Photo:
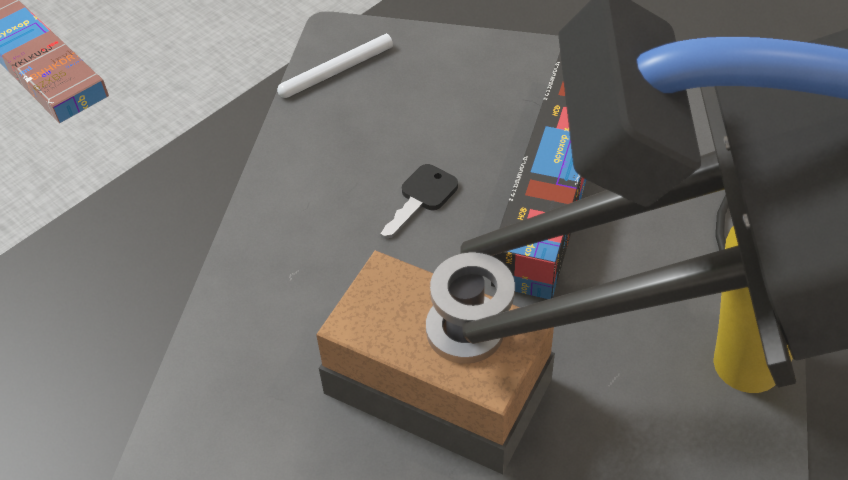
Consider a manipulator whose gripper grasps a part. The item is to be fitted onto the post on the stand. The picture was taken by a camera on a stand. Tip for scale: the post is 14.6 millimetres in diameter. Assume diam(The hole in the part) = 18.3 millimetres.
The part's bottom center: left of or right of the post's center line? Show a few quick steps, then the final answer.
Bottom at [472, 293], post at [464, 282]
Gap along the axis ≈ 0.2 mm
Pushed straight on, it lands at [472, 294]
Its miss has a component of 7.4 px right
Scale that way ≈ 2.71 px/mm
Offset = 7.4 / 2.71 = 2.7 mm
Answer: right

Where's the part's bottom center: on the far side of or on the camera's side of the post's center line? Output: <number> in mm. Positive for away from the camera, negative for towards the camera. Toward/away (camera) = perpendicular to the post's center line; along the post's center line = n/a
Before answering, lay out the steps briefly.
Bottom at [472, 293], post at [464, 282]
Gap along the axis ≈ 0.2 mm
Pushed straight on, it lands at [472, 294]
Its miss has a component of 11.3 px towards the camera
Scale that way ≈ 2.17 px/mm
Offset = 11.3 / 2.17 = 5.2 mm
Answer: -5.2

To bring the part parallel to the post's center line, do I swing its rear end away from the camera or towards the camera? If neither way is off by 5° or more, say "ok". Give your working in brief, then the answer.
Bottom at [472, 293]
10 mm back along its center line: [472, 277]
If it were straight, that would be at [472, 277]
The difference has a component of 0.1 px away from the camera
At about 2.21 px/mm, that's 0.1 / 2.21 = 0.0 mm
Its rear end leans asin(0.0 / 10) = 0° that way
Answer: ok

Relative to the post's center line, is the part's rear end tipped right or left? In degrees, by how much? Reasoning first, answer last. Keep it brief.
Bottom at [472, 293]
10 mm back along its center line: [472, 277]
If it were straight, that would be at [472, 277]
The difference has a component of 0.0 px left
At about 2.77 px/mm, that's 0.0 / 2.77 = 0.0 mm
Its rear end leans asin(0.0 / 10) = 0° that way
Answer: 0°

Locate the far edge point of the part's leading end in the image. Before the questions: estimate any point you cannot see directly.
[472, 261]

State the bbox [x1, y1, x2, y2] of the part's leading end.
[430, 261, 514, 328]

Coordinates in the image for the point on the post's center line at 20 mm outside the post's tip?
[464, 249]

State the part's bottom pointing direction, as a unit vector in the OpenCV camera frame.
[0.03, 0.64, 0.77]
